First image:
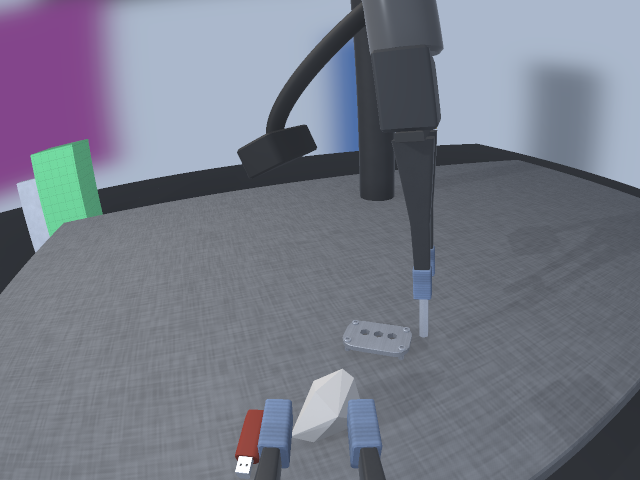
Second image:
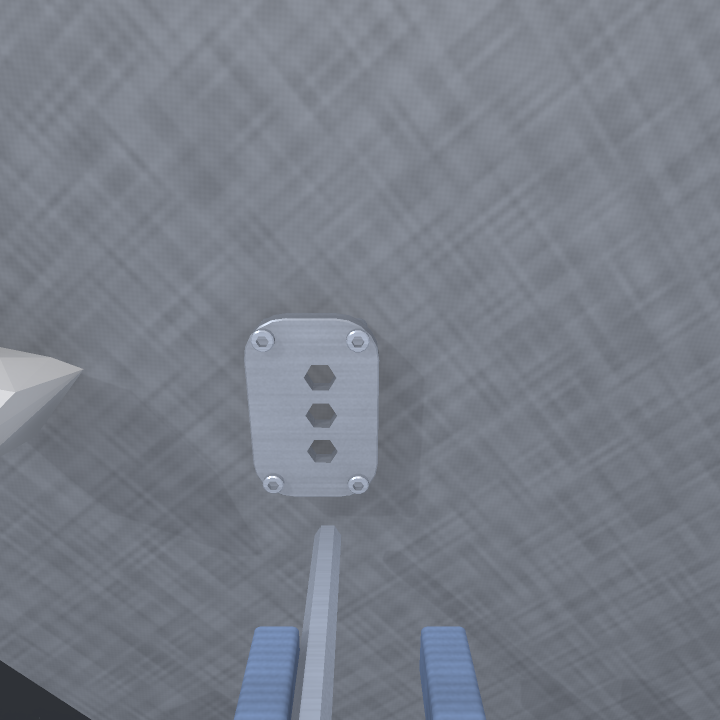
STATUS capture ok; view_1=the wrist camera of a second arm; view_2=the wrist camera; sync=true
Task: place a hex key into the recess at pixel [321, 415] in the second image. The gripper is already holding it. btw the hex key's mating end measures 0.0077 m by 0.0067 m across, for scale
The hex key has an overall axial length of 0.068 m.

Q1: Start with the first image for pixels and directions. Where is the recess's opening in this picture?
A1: (378, 334)

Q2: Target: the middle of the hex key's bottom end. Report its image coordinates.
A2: (423, 335)

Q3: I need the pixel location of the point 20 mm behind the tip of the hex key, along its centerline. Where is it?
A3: (423, 314)

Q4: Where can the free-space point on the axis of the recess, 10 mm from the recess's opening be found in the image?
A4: (379, 324)

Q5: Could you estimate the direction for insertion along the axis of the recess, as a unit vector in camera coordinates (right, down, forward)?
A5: [0.05, 0.92, 0.39]

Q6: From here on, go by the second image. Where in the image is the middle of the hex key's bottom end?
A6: (328, 534)

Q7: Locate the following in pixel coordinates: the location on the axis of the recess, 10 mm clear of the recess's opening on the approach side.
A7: (318, 435)

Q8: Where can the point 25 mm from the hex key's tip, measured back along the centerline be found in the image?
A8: (322, 595)

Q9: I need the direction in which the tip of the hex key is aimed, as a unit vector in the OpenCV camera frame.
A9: [0.00, -0.30, 0.95]

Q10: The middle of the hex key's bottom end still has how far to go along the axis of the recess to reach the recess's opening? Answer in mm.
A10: 4.4 mm

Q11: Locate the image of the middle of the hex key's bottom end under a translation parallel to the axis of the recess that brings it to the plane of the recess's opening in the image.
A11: (328, 524)

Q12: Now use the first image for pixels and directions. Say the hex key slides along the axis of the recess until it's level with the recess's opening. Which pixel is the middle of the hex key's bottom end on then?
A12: (423, 339)

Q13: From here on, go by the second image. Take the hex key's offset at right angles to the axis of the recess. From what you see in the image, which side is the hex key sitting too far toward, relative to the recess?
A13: The right

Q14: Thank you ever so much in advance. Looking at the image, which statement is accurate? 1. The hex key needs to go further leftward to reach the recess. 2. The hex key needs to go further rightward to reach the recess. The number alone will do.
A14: 1

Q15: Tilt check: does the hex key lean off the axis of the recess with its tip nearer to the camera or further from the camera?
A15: further

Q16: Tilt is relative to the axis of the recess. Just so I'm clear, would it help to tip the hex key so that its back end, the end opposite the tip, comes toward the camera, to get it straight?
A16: No

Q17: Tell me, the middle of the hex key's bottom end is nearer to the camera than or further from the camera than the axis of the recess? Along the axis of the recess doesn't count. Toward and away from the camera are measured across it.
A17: further

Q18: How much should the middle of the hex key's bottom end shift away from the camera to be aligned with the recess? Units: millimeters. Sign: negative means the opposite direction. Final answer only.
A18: -36.4

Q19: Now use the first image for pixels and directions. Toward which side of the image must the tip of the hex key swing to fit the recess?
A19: Left

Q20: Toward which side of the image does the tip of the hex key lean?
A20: Right

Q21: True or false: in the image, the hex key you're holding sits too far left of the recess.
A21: False

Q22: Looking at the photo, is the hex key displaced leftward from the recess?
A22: No
